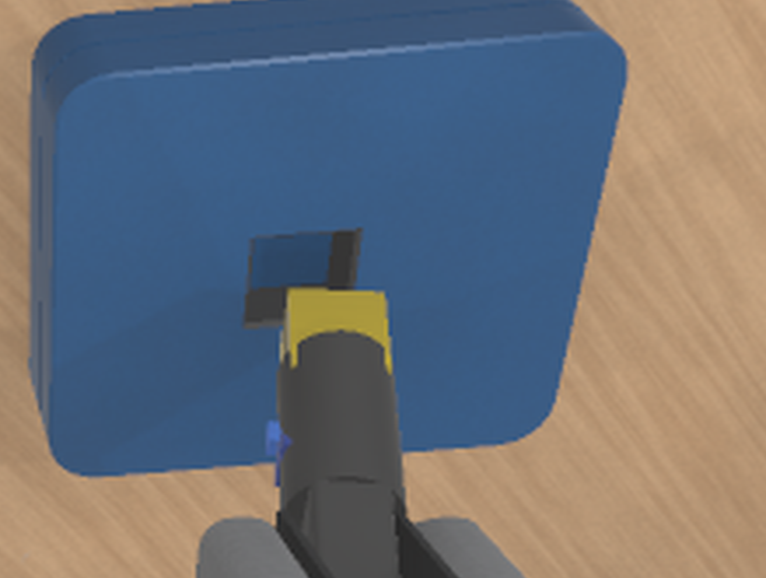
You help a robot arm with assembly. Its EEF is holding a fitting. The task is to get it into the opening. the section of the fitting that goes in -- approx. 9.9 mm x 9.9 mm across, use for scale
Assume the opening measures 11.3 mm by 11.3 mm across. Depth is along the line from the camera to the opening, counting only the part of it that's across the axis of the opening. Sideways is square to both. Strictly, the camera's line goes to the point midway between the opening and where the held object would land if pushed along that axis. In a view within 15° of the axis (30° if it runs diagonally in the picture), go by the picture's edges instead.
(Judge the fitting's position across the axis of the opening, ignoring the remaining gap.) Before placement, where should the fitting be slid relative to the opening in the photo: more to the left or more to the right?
It should be slid more to the left.

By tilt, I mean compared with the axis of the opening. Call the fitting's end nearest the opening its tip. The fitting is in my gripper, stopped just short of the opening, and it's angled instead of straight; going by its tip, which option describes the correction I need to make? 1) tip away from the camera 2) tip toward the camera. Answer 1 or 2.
1

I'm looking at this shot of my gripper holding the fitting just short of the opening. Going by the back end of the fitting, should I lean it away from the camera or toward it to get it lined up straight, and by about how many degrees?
Toward the camera, 5.6°

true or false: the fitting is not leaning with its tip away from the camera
true

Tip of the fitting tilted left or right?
Right

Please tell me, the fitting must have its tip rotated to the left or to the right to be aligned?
To the left.

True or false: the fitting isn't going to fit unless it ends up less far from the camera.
True
